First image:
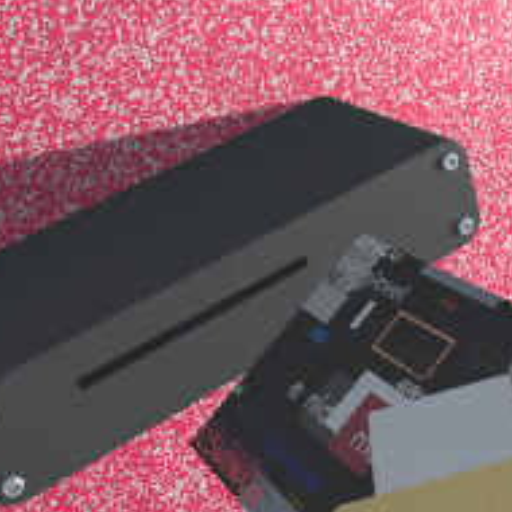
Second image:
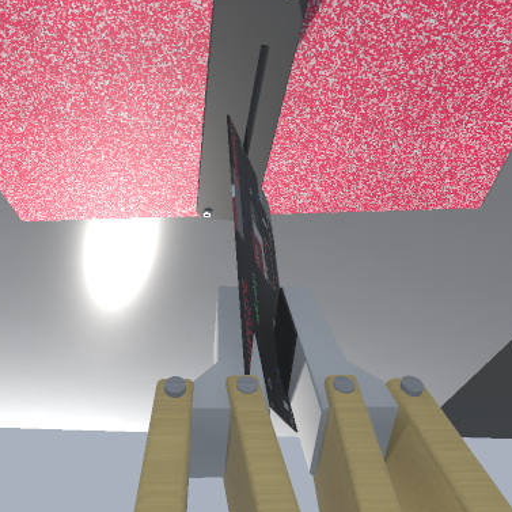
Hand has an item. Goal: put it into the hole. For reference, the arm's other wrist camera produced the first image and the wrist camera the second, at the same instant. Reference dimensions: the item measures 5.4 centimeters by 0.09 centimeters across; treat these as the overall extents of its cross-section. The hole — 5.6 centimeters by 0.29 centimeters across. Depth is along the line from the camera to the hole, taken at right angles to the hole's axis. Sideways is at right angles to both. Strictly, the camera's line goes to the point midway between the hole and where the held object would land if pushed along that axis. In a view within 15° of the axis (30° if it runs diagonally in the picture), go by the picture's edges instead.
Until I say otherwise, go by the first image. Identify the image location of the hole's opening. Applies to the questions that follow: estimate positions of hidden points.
(198, 319)

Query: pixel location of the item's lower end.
(278, 336)

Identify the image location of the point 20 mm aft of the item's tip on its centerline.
(325, 372)

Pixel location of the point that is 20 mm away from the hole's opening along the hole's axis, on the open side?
(238, 356)

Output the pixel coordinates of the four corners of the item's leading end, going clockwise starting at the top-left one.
(357, 238), (360, 241), (195, 439), (192, 437)

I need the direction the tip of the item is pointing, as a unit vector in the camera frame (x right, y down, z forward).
[-0.50, -0.23, 0.84]

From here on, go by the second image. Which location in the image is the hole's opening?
(253, 108)

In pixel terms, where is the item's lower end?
(250, 165)

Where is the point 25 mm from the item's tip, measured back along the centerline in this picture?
(256, 220)

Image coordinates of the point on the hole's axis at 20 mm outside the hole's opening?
(254, 146)

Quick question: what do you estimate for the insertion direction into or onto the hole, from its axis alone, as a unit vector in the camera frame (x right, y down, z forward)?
[0.05, -0.80, 0.60]

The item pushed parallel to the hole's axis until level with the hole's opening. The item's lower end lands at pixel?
(250, 125)

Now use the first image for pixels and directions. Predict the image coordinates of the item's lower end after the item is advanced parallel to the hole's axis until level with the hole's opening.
(234, 300)

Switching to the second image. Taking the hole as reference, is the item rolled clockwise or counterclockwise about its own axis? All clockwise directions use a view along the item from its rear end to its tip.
Counterclockwise

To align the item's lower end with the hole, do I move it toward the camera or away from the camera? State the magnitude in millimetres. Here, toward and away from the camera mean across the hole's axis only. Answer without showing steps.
8.8 mm toward

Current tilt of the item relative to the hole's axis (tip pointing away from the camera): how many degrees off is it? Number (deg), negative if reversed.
-1

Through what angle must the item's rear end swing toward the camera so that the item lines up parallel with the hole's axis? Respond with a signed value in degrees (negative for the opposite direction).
1

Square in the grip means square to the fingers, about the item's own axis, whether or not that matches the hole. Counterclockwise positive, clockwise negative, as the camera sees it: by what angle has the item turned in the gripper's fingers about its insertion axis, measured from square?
24°

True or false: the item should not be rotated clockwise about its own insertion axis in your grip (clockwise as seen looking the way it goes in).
False

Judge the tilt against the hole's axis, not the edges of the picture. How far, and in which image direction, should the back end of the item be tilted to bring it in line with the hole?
4° to the left

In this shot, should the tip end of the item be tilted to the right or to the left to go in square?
It should be tilted to the right.

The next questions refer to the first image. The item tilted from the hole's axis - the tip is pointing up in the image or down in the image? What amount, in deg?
2 degrees down

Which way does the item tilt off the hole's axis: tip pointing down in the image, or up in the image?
Down

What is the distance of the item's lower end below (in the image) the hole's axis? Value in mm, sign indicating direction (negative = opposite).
-8.2

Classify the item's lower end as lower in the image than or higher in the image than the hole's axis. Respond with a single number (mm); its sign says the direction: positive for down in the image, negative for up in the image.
-8.2
